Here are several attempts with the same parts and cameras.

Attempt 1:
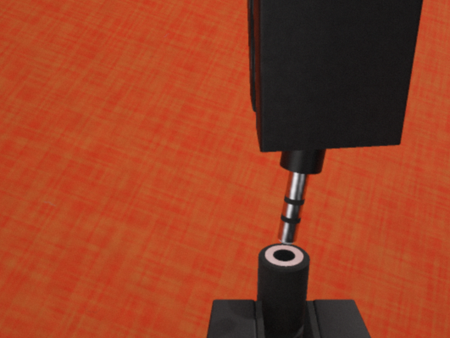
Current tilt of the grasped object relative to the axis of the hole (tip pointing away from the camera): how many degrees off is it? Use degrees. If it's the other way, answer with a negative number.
-5.2
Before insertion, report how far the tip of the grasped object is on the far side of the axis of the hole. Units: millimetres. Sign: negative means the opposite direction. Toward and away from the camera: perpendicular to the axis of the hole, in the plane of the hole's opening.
-3.3
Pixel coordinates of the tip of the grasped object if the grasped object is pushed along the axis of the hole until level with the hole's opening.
(284, 265)
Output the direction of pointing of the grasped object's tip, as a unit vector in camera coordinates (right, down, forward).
[-0.13, 0.91, 0.39]
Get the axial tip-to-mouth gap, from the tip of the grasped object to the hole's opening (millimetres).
5.2 mm

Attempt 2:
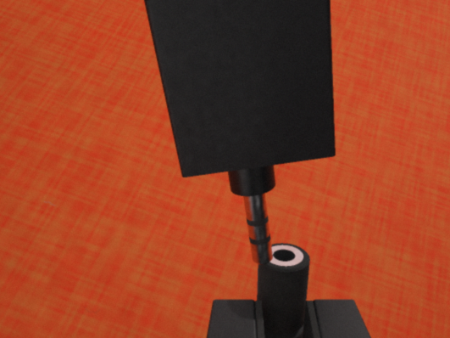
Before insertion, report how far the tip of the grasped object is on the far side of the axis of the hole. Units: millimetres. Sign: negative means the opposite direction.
-9.4
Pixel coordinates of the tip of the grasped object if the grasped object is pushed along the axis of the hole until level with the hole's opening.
(262, 283)
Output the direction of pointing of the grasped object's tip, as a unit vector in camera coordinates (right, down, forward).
[0.14, 0.88, 0.45]
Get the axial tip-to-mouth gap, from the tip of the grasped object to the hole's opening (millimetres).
4.7 mm
